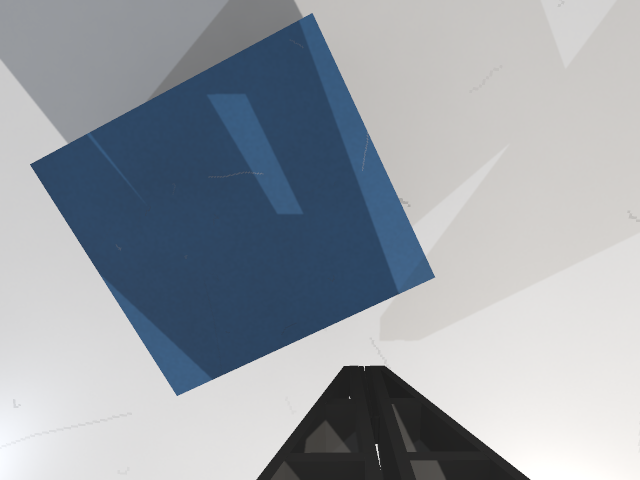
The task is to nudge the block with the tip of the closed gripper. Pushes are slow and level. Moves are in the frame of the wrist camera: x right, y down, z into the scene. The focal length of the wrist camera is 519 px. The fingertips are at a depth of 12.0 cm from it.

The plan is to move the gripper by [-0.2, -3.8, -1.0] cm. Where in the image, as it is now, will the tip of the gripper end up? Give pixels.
[358, 209]

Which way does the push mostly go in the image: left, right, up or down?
up

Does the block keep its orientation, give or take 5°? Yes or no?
No
